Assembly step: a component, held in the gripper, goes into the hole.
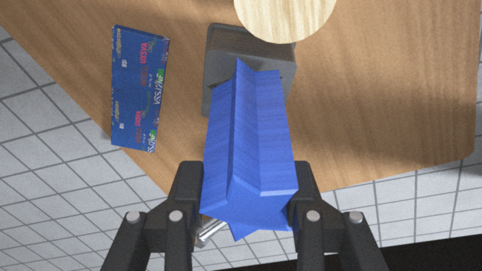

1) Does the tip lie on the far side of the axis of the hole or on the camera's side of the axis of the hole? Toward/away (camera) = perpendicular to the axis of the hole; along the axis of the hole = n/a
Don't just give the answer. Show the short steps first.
Tip at [248, 87], hole at [246, 91]
Gap along the axis ≈ 5.9 mm
Pushed straight in, it lands at [248, 81]
Its miss has a component of 9.8 px towards the camera
Scale that way ≈ 1.32 px/mm
Offset = 9.8 / 1.32 = 7.4 mm
Answer: Camera's side
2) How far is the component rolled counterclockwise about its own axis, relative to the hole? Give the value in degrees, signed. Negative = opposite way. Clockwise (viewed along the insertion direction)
9
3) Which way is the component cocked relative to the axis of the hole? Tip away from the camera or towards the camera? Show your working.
If it were straight, the component would be seen about 36° from end-on
It's seen about 30° from end-on
Its tail end leans 36 - 30 = 6° towards the camera, so its tip points away from the camera
Answer: Away
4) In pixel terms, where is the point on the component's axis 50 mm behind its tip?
[249, 139]
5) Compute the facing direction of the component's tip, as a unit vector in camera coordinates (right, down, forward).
[0.00, -0.63, 0.78]
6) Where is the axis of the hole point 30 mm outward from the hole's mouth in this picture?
[245, 123]
